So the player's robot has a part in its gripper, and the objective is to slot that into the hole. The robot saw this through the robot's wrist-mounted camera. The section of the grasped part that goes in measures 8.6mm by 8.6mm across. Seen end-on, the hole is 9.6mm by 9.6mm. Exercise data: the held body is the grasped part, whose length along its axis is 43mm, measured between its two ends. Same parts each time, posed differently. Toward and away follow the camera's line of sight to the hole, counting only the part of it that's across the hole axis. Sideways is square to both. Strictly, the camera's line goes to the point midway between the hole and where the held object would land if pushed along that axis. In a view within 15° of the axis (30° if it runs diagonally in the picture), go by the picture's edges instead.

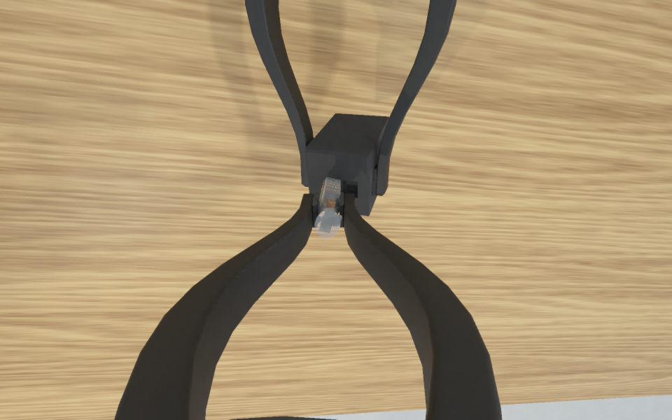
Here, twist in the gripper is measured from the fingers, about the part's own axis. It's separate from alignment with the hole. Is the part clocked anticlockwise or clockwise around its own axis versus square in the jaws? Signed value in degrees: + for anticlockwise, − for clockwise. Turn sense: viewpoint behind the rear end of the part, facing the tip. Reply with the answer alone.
-14

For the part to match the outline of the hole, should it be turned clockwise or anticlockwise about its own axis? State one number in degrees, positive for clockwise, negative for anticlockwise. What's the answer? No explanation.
-14

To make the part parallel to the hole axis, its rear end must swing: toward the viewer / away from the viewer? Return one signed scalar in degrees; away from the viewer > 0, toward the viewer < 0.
18

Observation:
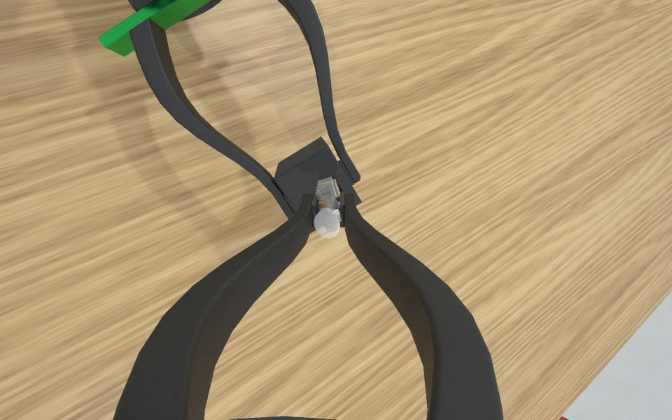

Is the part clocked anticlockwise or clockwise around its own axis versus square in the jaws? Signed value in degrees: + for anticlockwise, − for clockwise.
18

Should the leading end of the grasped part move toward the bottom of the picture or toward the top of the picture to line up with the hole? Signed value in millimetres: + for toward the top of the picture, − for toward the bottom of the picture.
-1.2

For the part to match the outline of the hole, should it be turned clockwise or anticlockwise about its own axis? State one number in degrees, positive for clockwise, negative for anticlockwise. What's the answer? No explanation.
-12

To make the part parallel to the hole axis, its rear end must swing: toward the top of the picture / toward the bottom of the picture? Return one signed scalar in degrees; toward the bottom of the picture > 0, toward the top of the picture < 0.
-6

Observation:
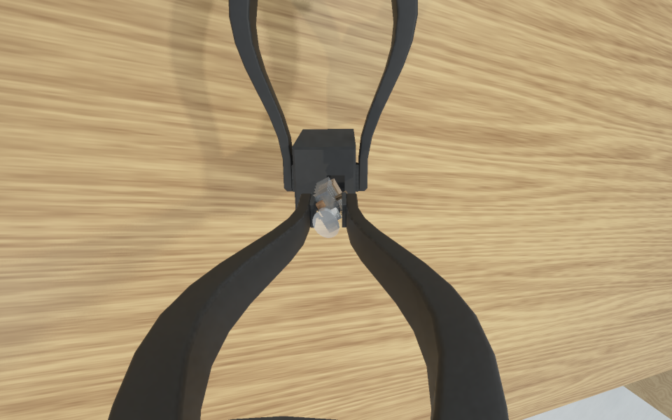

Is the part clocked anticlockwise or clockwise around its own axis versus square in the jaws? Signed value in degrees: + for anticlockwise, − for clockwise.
29

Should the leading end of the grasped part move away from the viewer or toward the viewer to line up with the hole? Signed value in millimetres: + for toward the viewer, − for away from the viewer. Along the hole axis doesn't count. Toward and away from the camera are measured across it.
-0.2

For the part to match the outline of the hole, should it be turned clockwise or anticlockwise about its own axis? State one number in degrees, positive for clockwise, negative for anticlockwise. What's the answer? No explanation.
29

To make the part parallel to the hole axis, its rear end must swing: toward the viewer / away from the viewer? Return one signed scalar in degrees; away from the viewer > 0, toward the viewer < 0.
0

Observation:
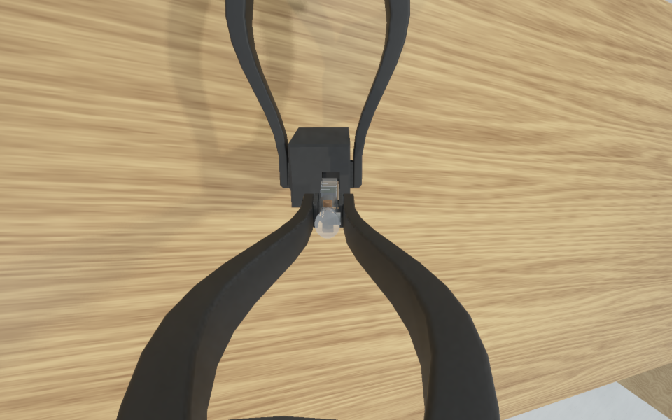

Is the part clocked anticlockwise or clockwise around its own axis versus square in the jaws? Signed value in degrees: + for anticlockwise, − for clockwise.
0

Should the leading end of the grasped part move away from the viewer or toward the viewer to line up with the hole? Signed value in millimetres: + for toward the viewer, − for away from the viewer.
0.0

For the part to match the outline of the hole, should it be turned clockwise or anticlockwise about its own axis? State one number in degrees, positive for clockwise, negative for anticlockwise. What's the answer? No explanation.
0

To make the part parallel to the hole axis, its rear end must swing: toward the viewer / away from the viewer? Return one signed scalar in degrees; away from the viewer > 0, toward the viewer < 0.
0

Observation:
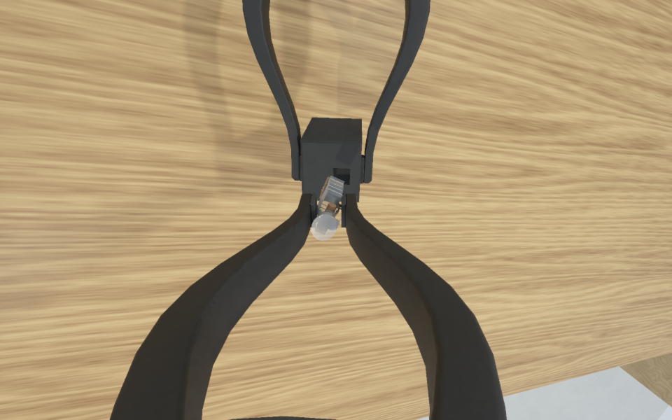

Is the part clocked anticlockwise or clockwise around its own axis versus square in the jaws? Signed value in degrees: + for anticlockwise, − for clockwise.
-24

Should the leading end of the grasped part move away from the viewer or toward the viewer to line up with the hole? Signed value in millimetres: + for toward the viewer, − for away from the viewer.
-1.1

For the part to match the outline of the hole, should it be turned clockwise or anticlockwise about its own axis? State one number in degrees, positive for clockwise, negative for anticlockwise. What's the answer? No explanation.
-23

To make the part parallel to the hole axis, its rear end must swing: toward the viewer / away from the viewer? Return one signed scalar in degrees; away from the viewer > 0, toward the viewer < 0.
1

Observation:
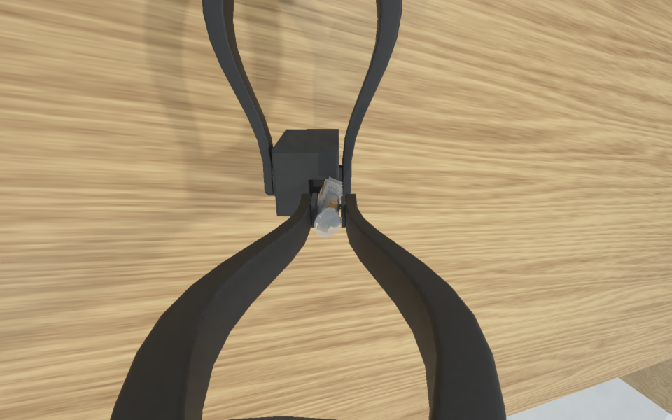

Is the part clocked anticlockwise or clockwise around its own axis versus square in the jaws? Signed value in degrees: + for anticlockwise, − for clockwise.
-24

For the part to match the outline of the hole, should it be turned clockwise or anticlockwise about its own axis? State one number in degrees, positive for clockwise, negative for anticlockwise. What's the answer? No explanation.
-24

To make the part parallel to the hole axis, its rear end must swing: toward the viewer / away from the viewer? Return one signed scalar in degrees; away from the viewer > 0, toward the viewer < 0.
2

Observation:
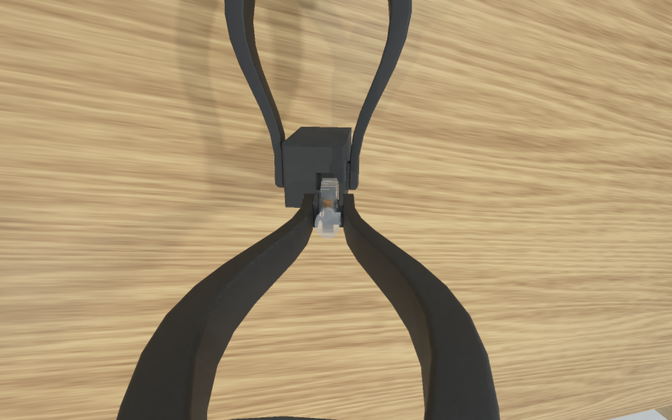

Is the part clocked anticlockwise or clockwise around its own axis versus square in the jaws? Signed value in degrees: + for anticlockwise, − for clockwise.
0

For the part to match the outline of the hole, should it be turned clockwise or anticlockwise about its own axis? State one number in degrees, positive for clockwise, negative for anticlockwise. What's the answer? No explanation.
1

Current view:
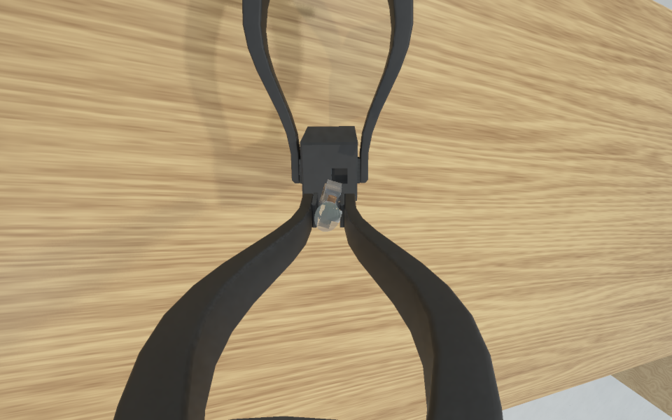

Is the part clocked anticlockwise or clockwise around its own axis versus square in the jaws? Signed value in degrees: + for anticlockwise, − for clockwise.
-17

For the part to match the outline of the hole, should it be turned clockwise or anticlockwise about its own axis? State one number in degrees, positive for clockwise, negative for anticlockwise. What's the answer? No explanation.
-17

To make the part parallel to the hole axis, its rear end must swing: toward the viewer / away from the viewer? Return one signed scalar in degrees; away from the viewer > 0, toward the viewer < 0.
8
